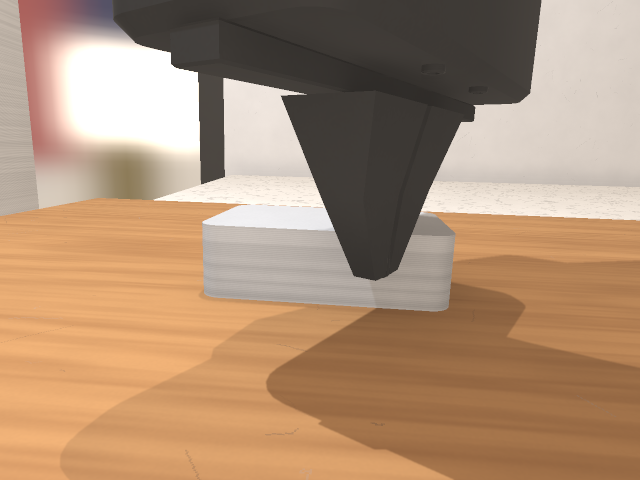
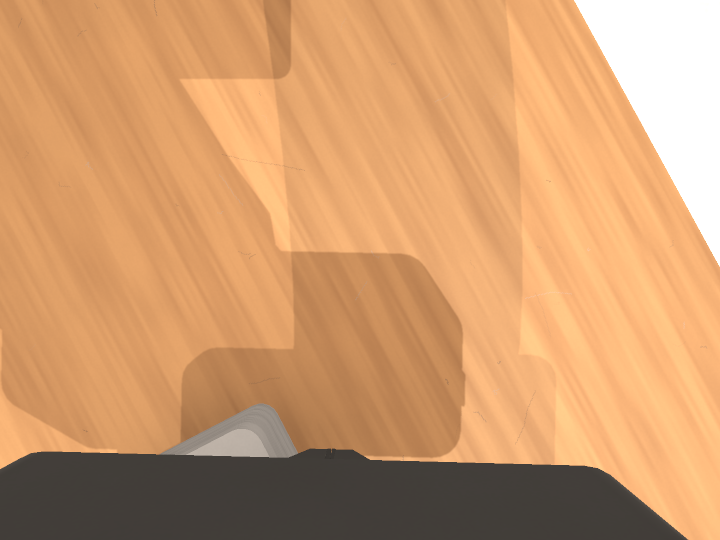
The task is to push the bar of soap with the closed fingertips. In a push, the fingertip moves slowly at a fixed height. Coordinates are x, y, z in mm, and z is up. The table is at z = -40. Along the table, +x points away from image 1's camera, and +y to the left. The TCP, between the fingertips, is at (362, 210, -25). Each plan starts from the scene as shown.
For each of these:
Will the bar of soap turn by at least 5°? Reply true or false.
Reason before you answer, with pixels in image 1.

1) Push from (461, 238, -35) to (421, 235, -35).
Center of mass: (329, 249)
Path: (296, 238) to (298, 257)
Looking along the push, its line passes 11 mm right of the center of mass.
Pushing on the right turns it counterclockwise.
Answer: true

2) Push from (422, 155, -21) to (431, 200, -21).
Center of mass: (329, 249)
Path: (491, 230) to (380, 223)
Looking along the push, its line passes 29 mm right of the center of mass.
Pushing on the right turns it counterclockwise.
Answer: true

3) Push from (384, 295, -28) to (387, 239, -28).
Center of mass: (329, 249)
Path: (115, 257) to (282, 259)
Looking along the push, its line passes 17 mm right of the center of mass.
Pushing on the right turns it counterclockwise.
Answer: true

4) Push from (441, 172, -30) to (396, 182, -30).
Center of mass: (329, 249)
Path: (435, 239) to (441, 264)
Looking along the push, its line passes 42 mm left of the center of mass.
Pushing on the left turns it clockwise.
Answer: true

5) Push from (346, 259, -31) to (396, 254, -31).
Center of mass: (329, 249)
Path: (188, 311) to (243, 261)
Looking along the push, its line passes 31 mm left of the center of mass.
Pushing on the left turns it clockwise.
Answer: true
